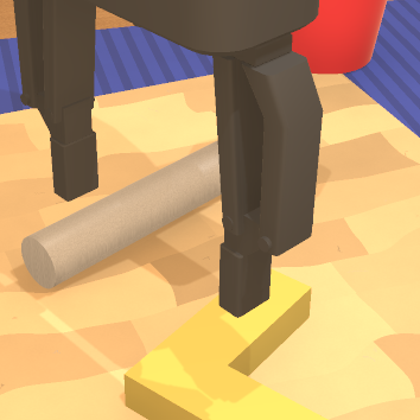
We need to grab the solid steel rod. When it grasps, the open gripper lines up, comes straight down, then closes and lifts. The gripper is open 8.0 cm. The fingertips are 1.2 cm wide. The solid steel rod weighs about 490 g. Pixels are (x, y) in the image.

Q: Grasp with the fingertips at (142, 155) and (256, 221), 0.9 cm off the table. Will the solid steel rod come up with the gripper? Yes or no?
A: Yes
